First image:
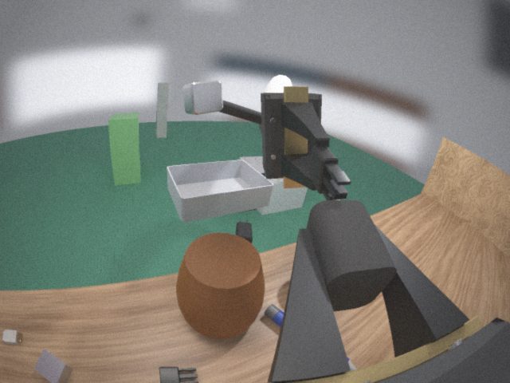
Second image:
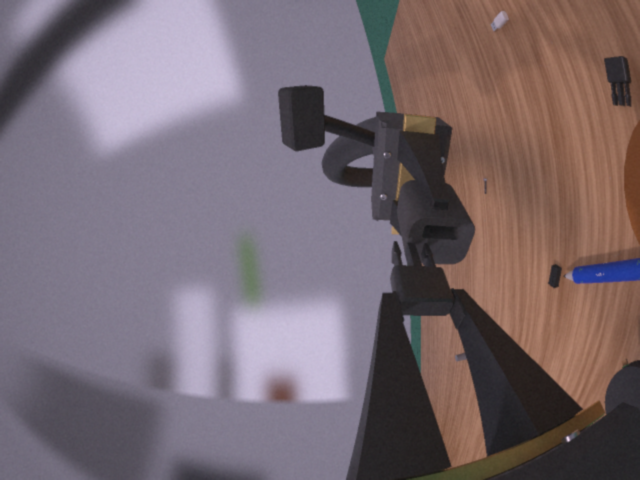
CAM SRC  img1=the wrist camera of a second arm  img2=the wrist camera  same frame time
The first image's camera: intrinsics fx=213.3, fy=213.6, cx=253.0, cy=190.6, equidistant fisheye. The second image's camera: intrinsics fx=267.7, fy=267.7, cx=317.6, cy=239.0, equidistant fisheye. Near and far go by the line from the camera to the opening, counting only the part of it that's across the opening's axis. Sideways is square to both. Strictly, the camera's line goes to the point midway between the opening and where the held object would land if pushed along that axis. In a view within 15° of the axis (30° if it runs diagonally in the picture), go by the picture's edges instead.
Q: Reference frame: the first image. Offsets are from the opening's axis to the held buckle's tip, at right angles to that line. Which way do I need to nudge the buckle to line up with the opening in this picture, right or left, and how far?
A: Left, 14.7 mm

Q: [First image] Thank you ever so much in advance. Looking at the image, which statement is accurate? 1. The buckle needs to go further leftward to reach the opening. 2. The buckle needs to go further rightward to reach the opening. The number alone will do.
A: 1

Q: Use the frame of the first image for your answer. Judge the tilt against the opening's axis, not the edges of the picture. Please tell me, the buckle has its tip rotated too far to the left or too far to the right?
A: Too far to the right.

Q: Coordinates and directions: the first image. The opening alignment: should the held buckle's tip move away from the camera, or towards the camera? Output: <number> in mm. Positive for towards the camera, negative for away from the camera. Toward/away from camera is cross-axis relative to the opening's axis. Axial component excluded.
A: -10.4

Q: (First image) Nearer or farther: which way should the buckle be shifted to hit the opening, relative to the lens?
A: Farther

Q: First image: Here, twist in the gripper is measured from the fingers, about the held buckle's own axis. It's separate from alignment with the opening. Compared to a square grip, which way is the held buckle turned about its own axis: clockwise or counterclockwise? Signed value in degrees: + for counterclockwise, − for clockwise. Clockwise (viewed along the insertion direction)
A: 0
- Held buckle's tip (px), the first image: x=341, y=196
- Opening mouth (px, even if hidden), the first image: x=322, y=226
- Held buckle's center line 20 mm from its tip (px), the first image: x=328, y=176
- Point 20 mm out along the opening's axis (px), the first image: x=314, y=202
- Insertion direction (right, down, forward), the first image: [-0.02, 0.58, -0.82]
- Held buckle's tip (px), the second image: x=409, y=248
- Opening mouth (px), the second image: x=442, y=232
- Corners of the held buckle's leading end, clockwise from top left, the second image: x=393, y=241, x=427, y=243, x=424, y=254, x=391, y=252
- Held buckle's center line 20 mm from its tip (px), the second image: x=417, y=275
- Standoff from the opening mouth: 3.7 mm
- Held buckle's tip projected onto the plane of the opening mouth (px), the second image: x=408, y=243
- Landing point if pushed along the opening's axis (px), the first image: x=343, y=201
